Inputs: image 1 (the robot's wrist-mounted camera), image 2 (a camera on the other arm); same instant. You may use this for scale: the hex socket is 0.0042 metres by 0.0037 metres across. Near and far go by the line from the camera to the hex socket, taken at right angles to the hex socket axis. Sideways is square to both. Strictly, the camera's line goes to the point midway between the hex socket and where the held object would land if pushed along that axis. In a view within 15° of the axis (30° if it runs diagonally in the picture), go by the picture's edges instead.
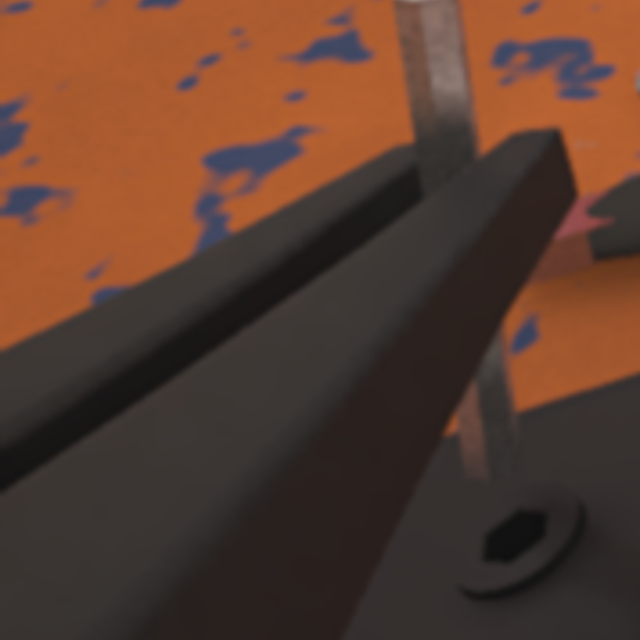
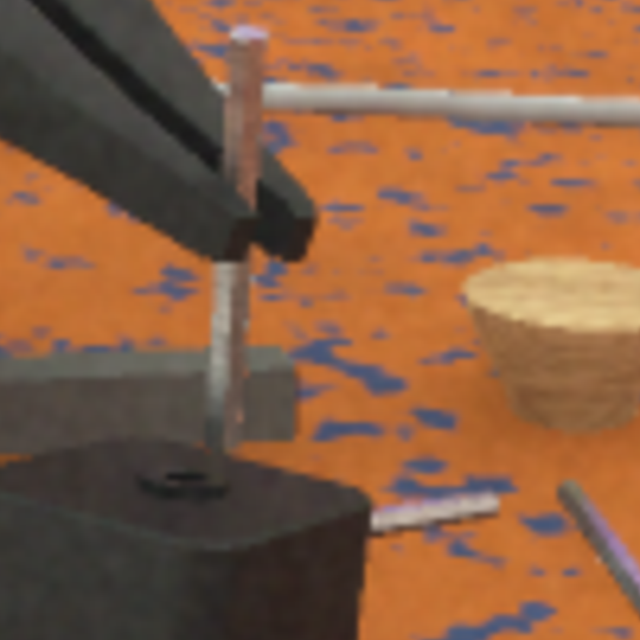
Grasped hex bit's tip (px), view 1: (494,465)
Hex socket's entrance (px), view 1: (514,534)
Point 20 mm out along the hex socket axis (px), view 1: (369,344)
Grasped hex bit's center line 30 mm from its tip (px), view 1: (439,83)
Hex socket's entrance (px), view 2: (183,476)
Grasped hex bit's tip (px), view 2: (222,445)
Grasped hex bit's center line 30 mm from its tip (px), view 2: (243,114)
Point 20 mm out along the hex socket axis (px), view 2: (206,245)
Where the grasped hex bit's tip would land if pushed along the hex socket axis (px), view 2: (218,484)
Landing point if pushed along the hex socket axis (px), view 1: (515,494)
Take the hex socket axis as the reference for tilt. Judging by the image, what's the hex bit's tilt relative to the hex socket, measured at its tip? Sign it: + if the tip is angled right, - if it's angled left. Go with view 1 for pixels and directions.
-17°
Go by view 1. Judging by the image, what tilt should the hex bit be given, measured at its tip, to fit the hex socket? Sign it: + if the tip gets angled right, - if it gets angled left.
17°
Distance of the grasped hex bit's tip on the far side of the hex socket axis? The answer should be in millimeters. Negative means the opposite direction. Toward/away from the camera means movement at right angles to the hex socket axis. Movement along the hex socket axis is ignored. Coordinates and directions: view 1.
3.1
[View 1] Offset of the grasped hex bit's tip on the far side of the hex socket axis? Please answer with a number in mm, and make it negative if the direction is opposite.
3.1
